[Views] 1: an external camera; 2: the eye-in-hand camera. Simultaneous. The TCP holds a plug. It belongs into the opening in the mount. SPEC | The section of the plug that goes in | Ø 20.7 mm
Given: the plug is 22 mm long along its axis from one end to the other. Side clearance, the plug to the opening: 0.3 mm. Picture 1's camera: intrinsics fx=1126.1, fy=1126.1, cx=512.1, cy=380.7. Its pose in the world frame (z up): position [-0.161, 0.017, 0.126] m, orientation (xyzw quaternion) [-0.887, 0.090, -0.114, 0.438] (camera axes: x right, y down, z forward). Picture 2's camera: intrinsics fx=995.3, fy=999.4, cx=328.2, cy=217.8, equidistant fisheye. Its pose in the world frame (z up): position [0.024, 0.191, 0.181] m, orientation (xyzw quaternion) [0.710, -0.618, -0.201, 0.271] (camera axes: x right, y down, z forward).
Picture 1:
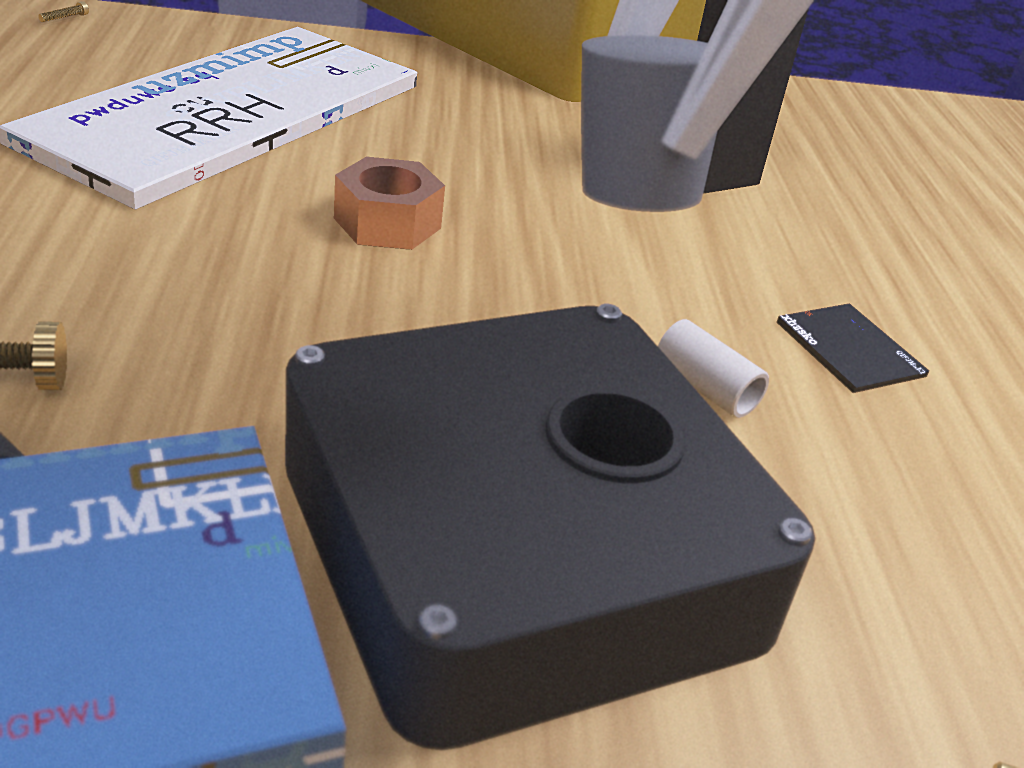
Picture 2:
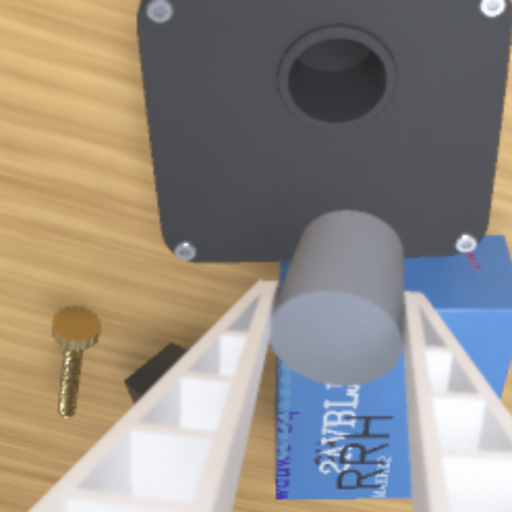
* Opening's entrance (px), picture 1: (616, 428)
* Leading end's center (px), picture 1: (641, 192)
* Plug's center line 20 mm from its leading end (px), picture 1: (654, 62)
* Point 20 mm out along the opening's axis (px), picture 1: (637, 339)
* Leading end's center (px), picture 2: (351, 251)
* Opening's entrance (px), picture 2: (337, 81)
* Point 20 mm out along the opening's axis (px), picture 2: (343, 134)
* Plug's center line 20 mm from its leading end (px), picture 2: (336, 331)
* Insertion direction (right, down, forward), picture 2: [-0.05, -0.63, 0.77]
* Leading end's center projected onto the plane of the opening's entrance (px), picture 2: (336, 102)
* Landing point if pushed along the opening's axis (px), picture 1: (590, 432)

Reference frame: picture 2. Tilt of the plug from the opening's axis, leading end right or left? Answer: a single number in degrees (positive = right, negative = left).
11

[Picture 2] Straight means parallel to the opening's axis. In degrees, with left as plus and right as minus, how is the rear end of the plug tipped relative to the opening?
+11°

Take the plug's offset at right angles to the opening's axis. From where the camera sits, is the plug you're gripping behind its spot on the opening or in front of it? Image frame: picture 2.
Behind

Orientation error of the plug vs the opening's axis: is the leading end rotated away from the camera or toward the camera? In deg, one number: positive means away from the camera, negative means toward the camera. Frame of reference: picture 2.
1

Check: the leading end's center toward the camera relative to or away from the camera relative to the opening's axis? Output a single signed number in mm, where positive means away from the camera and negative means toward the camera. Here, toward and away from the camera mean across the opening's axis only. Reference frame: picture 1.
-3.0

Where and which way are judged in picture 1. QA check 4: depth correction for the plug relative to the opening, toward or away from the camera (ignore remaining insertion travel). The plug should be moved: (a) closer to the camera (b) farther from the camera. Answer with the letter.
b
